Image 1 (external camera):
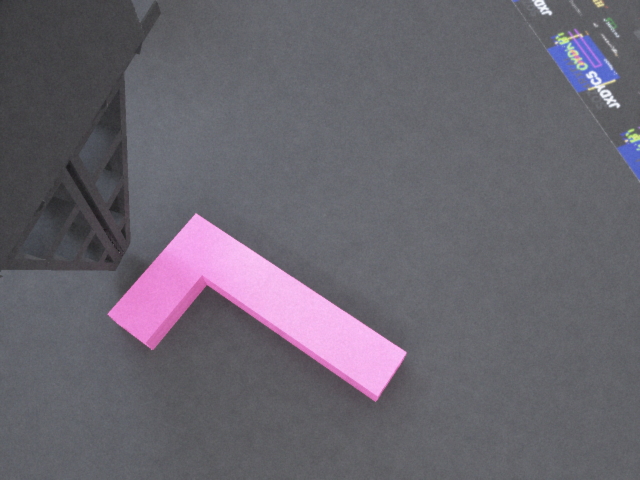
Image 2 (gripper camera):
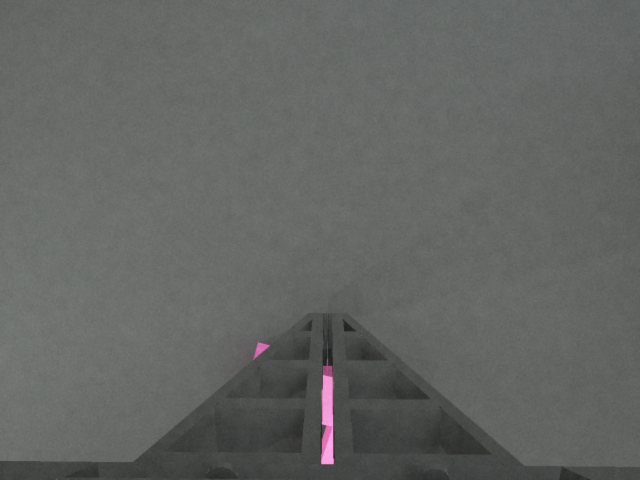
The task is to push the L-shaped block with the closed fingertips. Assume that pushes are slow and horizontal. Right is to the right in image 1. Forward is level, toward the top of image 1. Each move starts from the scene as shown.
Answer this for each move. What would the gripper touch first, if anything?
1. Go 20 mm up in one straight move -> Nothing
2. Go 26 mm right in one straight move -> The L-shaped block
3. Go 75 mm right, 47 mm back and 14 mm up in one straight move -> The L-shaped block
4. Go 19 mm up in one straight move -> Nothing
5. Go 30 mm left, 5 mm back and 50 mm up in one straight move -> Nothing
